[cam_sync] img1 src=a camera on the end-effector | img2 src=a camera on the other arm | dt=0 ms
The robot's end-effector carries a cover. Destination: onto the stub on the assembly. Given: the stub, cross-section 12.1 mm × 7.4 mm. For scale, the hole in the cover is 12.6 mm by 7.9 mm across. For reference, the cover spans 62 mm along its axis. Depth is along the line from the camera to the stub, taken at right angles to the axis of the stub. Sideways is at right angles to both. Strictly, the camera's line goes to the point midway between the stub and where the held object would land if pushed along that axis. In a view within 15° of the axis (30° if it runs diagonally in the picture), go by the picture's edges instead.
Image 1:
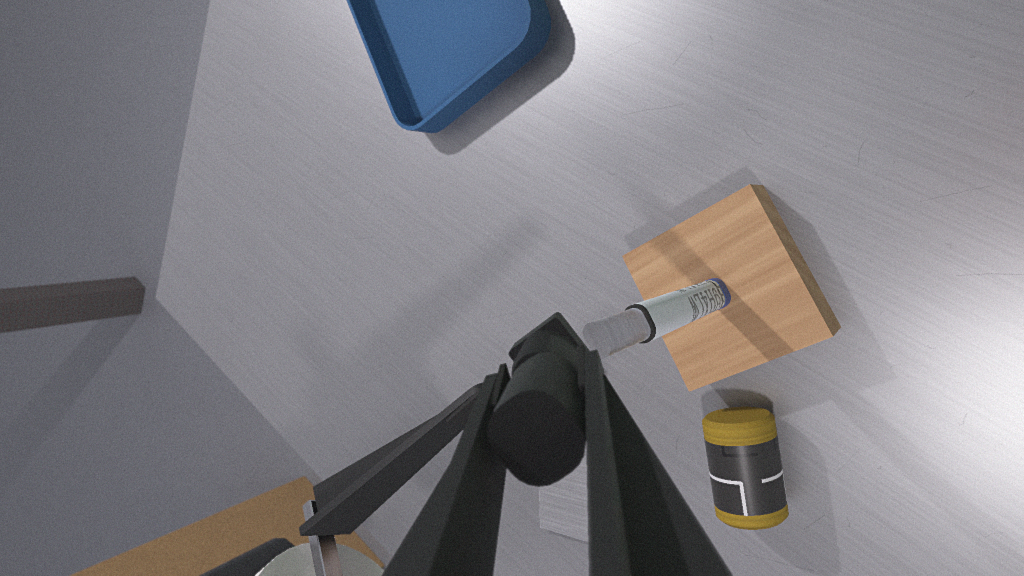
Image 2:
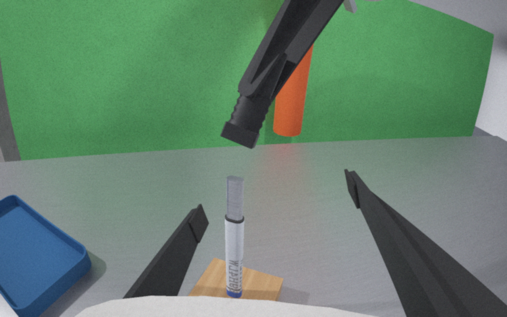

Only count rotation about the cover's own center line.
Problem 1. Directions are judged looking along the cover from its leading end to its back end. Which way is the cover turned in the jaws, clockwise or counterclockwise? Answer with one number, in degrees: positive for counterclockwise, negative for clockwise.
-22.8
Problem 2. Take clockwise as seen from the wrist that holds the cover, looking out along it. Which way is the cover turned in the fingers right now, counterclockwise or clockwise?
Counterclockwise
